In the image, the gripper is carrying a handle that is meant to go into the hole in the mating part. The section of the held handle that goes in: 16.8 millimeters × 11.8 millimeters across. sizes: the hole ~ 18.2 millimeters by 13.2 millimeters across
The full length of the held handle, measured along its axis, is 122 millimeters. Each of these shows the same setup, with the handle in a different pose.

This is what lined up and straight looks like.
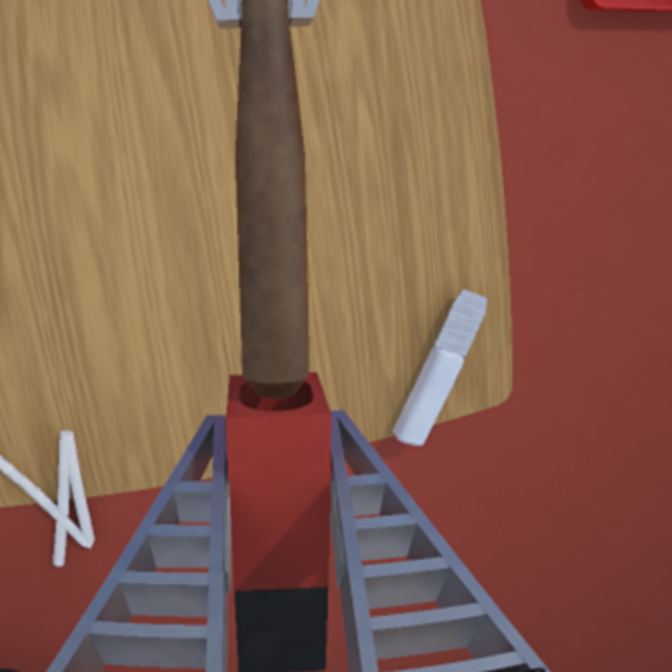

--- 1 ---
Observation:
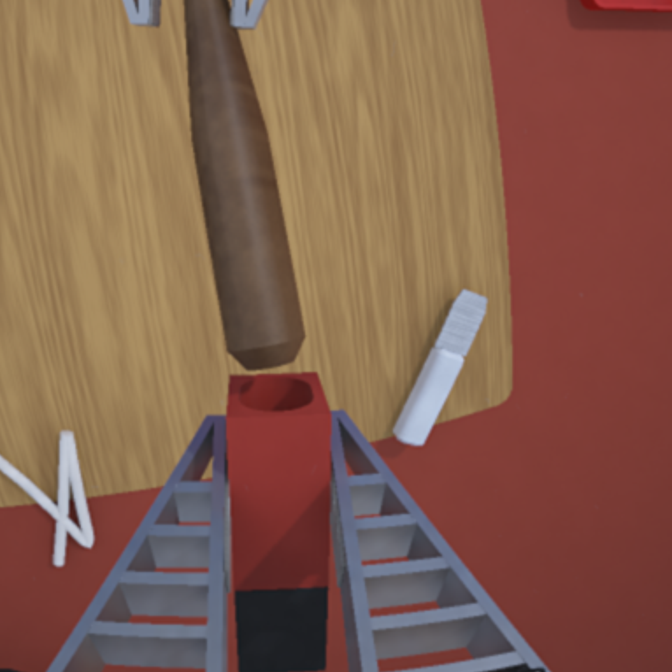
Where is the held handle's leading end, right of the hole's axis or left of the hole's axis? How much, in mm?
left, 1 mm
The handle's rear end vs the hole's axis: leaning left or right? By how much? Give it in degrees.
left, 9°
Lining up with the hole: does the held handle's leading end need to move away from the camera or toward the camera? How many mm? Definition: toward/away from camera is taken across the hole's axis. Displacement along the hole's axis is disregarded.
away, 2 mm
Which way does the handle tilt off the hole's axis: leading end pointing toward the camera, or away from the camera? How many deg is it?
toward, 13°
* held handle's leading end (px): (271, 366)
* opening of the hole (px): (275, 393)
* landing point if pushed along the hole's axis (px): (271, 397)

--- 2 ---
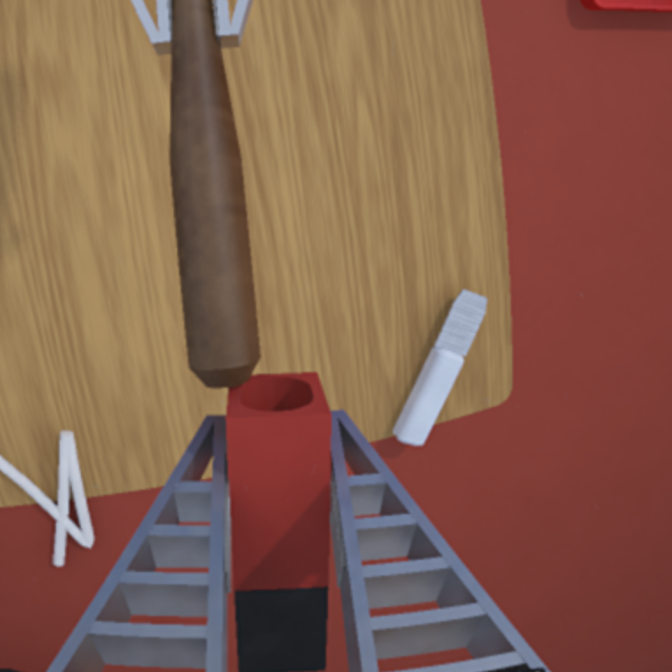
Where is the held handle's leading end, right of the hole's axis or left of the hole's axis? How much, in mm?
left, 9 mm
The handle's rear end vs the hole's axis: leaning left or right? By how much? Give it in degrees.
left, 4°
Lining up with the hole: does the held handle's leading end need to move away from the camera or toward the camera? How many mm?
toward, 4 mm
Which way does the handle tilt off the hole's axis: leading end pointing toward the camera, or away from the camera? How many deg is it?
toward, 9°
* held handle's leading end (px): (227, 382)
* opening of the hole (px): (275, 393)
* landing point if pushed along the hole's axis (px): (227, 387)

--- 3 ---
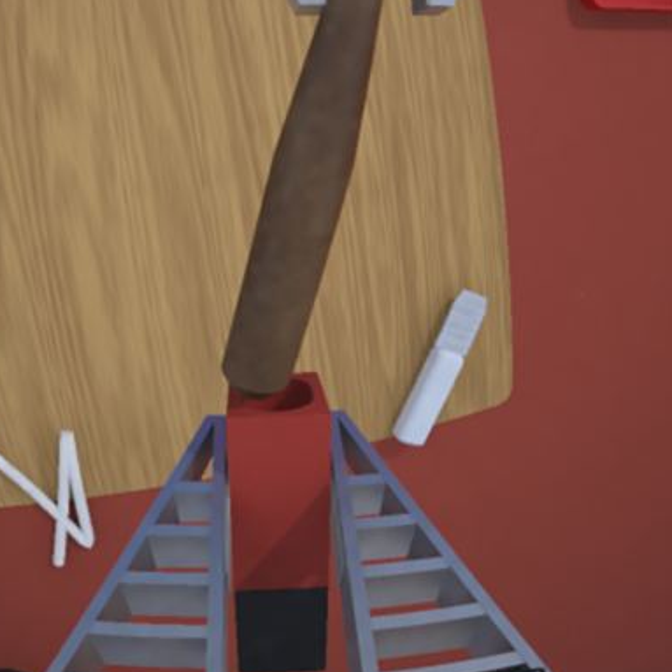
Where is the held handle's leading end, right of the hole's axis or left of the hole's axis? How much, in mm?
left, 4 mm
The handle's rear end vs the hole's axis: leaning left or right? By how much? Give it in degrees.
right, 15°
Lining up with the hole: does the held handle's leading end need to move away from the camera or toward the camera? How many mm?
away, 2 mm
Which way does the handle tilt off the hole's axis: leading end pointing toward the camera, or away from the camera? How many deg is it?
away, 15°
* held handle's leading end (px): (253, 383)
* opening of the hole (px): (275, 393)
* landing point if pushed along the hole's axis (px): (254, 397)

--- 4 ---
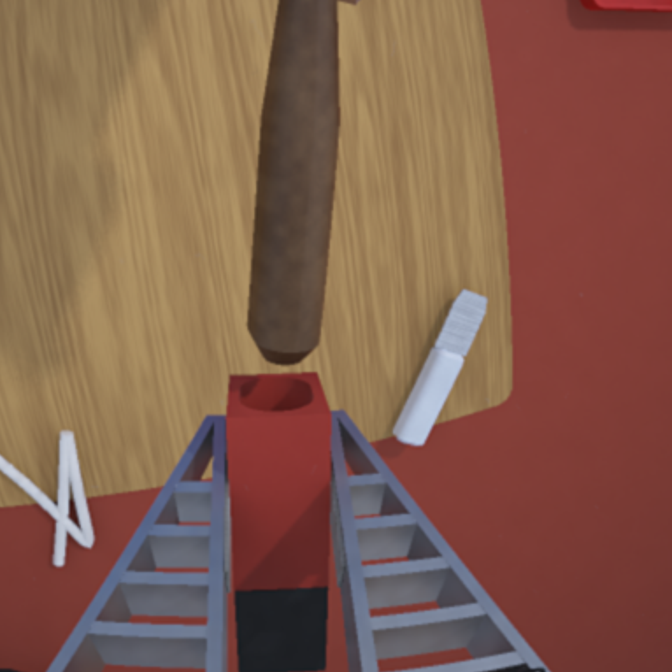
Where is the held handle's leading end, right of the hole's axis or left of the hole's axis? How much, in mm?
right, 1 mm
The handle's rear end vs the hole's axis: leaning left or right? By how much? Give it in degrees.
right, 6°
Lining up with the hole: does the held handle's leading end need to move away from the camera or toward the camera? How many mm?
toward, 1 mm
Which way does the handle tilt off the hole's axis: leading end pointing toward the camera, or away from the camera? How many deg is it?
away, 7°
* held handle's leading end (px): (280, 353)
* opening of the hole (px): (275, 393)
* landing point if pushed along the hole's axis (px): (281, 390)

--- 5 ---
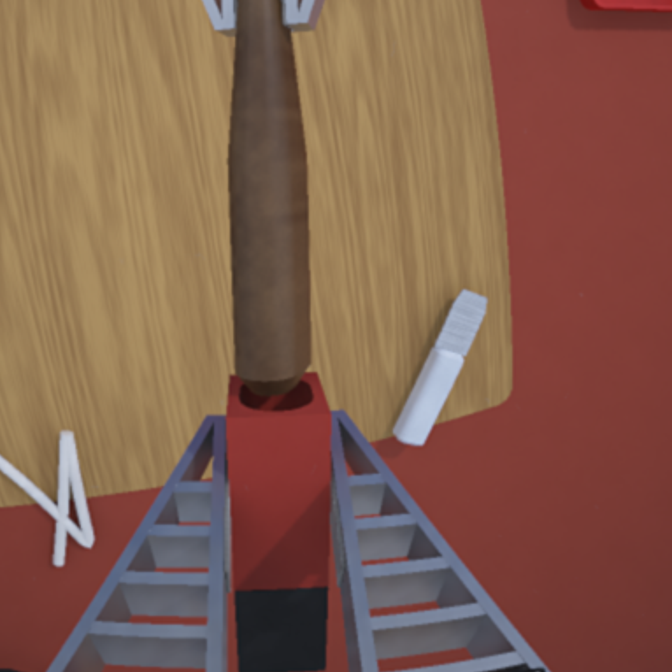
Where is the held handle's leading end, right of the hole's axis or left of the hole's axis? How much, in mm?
0 mm
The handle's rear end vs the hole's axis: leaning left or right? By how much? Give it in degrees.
0°
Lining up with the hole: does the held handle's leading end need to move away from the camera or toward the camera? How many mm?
toward, 3 mm
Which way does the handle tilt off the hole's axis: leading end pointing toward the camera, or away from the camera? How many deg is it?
0°
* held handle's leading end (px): (274, 386)
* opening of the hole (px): (275, 393)
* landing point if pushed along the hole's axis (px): (274, 387)

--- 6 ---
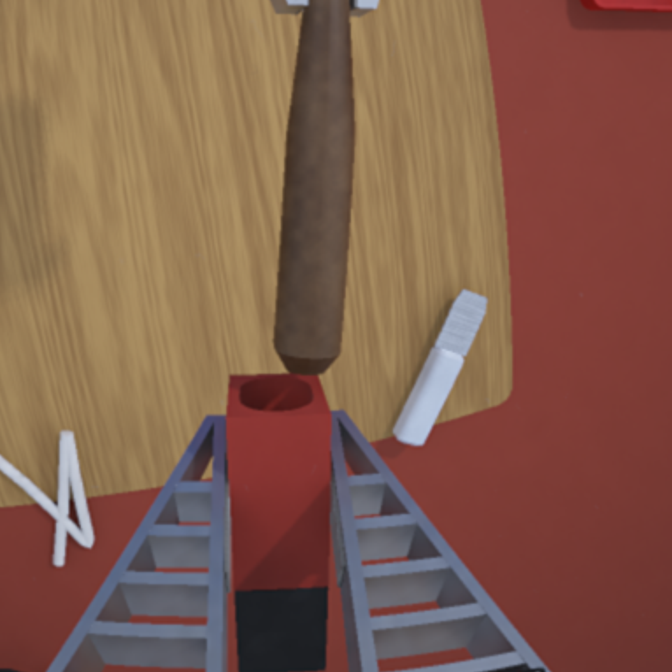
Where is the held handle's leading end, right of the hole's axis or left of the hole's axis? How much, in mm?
right, 5 mm
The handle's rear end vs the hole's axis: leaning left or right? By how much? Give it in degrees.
right, 5°
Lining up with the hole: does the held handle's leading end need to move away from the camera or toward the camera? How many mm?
toward, 2 mm
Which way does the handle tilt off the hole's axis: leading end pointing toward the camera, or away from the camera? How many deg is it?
toward, 3°
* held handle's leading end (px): (304, 367)
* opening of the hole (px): (275, 393)
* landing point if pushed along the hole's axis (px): (305, 389)

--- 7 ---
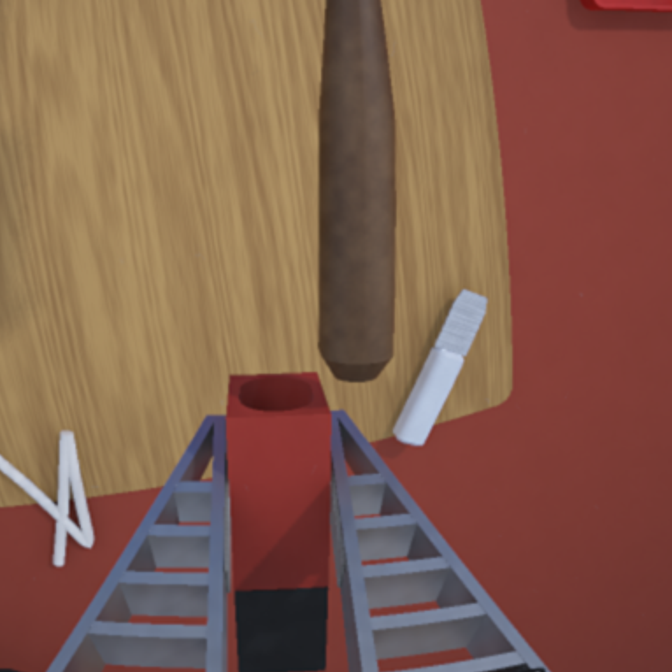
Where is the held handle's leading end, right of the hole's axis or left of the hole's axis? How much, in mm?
right, 14 mm
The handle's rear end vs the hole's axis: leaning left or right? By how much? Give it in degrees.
right, 1°
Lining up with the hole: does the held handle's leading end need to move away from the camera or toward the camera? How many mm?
away, 8 mm
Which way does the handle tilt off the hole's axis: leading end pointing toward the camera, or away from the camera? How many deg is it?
toward, 2°
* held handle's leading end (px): (354, 373)
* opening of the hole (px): (275, 393)
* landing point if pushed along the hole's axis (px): (354, 407)
